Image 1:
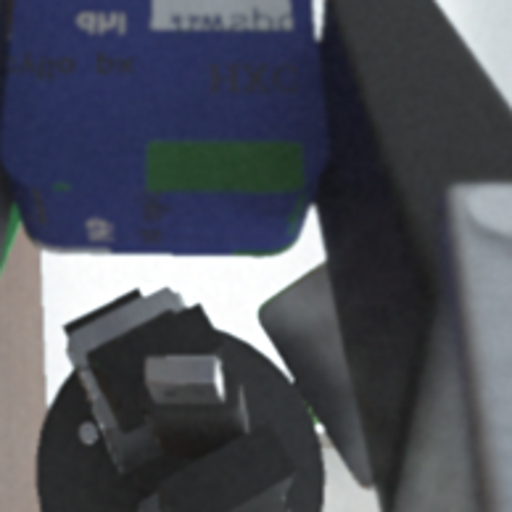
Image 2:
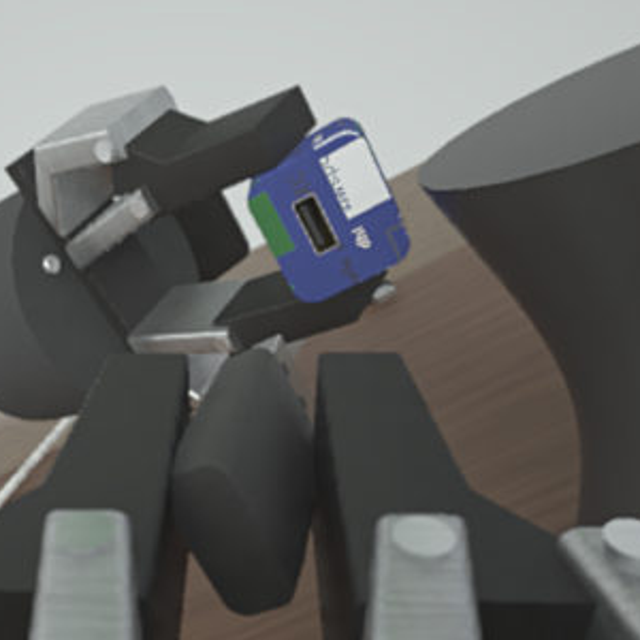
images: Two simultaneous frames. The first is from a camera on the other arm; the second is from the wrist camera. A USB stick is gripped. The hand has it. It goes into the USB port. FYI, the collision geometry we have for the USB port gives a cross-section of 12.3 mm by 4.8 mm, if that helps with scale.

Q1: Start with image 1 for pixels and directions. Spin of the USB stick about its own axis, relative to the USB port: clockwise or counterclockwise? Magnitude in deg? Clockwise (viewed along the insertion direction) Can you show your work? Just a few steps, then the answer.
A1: Across its tip, its midline runs from (145, 369) to (216, 368)
Matched to the USB port, that would run from (145, 370) to (216, 368)
So it's rolled about 0°
Final answer: 0°
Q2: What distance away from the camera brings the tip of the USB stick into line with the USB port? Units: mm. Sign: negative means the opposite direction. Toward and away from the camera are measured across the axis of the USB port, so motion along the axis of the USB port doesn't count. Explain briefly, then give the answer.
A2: Image 1: tip at (180, 369), USB port at (172, 162)
Image 2: tip at (285, 375), USB port at (315, 224)
Let g be the gap along the axis, d the offset away from image 1's camera, and s the offset to the right in image 1
s ≈ 2.3 mm
In image 1 it looks 34.6 mm out along the axis: 0.45 g - 0.89 d + 0.02 s = 34.6
In image 2 it looks -5.3 mm across the axis (right is positive): 0.9 d - 0.44 s = -5.3
Solving: g = 67.4 mm, d = -4.8 mm
Final answer: 4.8
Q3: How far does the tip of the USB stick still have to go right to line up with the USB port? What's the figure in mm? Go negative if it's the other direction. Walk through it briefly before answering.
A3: Tip at (180, 369), USB port at (172, 162)
Gap along the axis ≈ 67.5 mm
Pushed straight in, it lands at (192, 203)
Its miss has a component of 20.9 px right
Scale that way ≈ 9.15 px/mm
Offset = 20.9 / 9.15 = 2.3 mm
Final answer: -2.3
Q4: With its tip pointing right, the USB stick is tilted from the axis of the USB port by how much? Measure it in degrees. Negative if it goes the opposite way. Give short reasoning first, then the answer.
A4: Tip at (180, 369)
30 mm back along its center line: (199, 420)
If it were straight, that would be at (177, 410)
The difference has a component of 21.5 px right
At about 5.18 px/mm, that's 21.5 / 5.18 = 4.2 mm
Its rear end leans asin(4.2 / 30) = 8° that way, so its tip points left
Final answer: -8
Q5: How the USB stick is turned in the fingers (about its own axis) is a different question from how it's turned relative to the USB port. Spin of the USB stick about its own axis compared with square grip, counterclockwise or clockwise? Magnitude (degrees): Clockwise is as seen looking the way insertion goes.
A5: 28° counterclockwise
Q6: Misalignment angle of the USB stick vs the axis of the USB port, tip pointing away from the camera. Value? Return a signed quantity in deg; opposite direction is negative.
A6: 3
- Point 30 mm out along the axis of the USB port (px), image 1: (170, 260)
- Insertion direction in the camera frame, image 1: [-0.05, -0.54, -0.84]
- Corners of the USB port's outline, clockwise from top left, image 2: (292, 205), (313, 193), (338, 243), (318, 254)
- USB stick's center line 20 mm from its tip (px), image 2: (263, 439)
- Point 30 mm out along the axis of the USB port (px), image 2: (318, 276)
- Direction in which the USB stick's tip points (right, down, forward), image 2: [0.24, -0.47, 0.85]
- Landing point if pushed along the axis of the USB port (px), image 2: (291, 227)
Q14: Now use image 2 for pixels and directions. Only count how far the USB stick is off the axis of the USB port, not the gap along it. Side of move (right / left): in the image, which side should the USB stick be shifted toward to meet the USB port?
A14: Right
